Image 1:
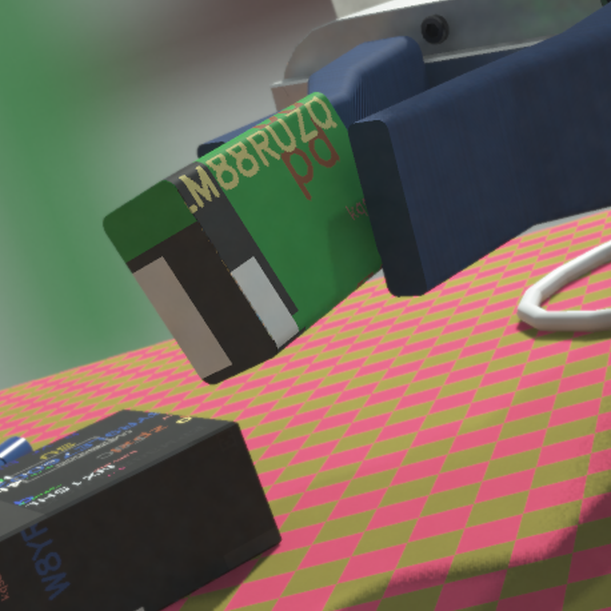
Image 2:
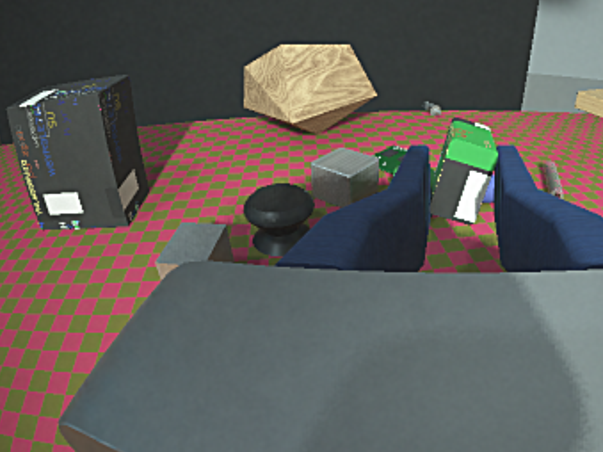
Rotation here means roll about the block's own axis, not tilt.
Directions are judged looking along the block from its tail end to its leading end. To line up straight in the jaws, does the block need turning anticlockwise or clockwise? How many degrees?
18° anticlockwise
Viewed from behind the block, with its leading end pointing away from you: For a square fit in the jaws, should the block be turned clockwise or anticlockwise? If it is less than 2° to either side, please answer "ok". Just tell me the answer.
anticlockwise
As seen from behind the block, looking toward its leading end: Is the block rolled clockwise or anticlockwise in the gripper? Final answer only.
clockwise
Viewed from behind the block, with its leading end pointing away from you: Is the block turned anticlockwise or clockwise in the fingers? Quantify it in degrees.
18° clockwise
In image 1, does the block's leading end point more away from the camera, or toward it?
toward
